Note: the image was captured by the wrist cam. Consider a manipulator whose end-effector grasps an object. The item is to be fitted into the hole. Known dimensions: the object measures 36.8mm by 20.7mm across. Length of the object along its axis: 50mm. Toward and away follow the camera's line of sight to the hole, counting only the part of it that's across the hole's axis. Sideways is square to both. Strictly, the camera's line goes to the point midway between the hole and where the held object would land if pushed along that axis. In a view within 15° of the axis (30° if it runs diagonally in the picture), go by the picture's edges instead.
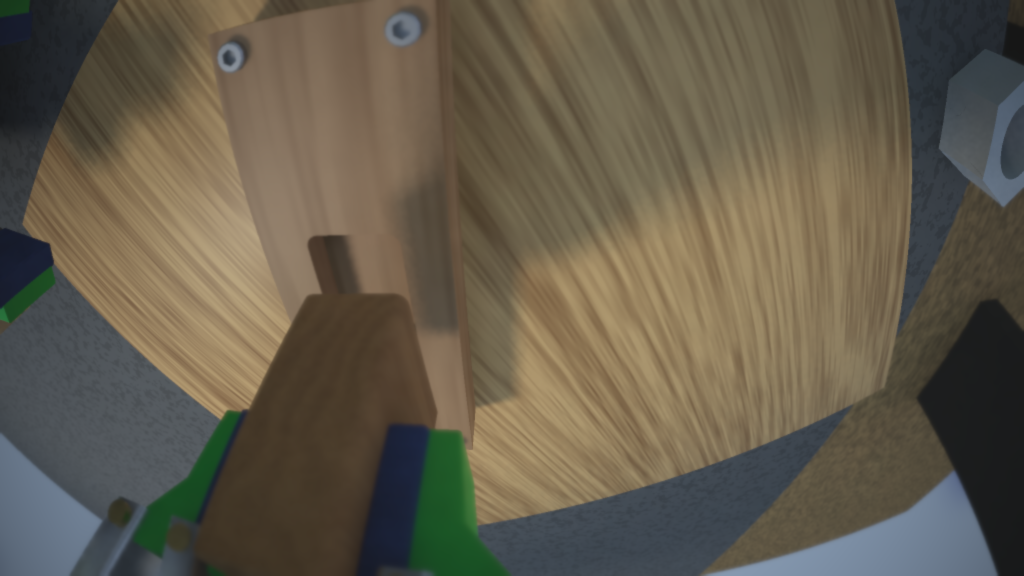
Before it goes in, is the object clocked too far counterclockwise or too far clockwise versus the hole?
counterclockwise
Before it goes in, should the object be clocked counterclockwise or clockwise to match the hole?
clockwise
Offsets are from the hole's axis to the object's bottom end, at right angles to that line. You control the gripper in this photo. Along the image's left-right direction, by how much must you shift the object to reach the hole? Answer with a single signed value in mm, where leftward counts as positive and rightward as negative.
+6.2 mm
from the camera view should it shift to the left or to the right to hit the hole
to the left
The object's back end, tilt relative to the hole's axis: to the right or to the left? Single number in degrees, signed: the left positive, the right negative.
1
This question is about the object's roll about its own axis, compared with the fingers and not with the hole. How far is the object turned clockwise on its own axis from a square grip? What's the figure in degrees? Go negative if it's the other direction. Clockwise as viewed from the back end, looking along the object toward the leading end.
0
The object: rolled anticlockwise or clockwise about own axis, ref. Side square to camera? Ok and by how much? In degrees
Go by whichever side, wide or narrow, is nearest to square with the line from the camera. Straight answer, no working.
anticlockwise, 26°
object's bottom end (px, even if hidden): (376, 361)
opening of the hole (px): (366, 303)
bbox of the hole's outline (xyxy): [304, 233, 421, 358]
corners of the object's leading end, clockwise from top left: (306, 294), (404, 293), (436, 413), (357, 409)
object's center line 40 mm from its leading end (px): (324, 548)
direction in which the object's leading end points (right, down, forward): [0.03, -0.63, 0.78]
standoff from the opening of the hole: 18.0 mm
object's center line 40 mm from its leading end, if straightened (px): (330, 550)
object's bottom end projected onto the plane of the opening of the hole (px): (393, 303)
